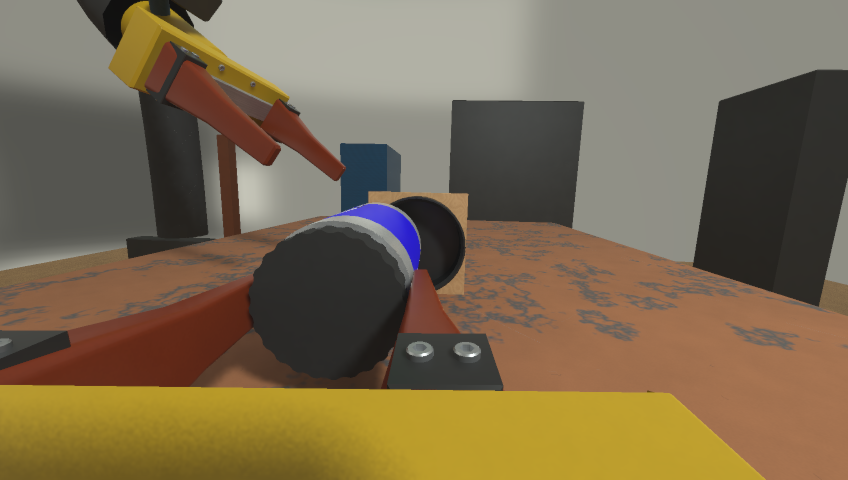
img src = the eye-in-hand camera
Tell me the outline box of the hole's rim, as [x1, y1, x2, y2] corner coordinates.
[371, 201, 460, 290]
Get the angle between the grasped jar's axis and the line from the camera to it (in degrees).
15 degrees
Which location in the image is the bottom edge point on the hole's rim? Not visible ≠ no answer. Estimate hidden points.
x=415, y=290
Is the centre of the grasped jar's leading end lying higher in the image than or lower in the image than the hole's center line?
Higher
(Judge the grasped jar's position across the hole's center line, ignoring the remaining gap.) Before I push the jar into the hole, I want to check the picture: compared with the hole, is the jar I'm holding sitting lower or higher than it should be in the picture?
higher
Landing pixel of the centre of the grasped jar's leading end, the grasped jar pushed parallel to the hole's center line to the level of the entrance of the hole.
x=379, y=243
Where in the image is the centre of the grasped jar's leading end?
x=377, y=245
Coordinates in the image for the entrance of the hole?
x=415, y=246
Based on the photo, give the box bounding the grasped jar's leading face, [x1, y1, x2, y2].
[337, 205, 417, 283]
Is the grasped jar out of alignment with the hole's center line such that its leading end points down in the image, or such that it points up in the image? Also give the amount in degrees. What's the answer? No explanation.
Up, 2 degrees
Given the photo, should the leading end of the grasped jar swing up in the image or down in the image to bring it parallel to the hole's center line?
Down
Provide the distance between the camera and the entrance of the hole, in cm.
24.5 cm
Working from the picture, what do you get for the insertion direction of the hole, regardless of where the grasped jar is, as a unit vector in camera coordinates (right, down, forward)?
[0.03, -0.16, 0.99]
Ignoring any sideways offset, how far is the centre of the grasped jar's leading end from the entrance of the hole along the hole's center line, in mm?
Unclear when looking along the axis: roughly 0 to 14 mm. A look from the side would help.
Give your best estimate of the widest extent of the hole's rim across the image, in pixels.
90 px
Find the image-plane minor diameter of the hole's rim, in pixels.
88 px
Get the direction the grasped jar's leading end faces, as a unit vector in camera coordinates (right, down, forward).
[0.03, -0.19, 0.98]
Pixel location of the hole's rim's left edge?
x=370, y=246
